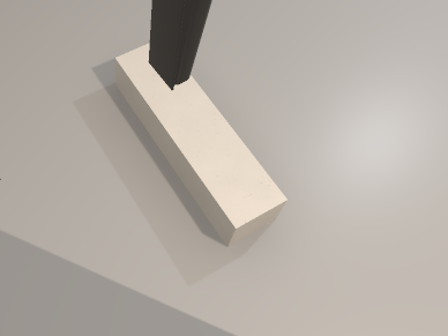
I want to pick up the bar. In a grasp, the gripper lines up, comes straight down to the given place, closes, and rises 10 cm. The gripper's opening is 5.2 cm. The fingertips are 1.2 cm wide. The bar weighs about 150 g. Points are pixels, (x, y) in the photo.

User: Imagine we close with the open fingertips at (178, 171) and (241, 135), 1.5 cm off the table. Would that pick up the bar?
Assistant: Yes.
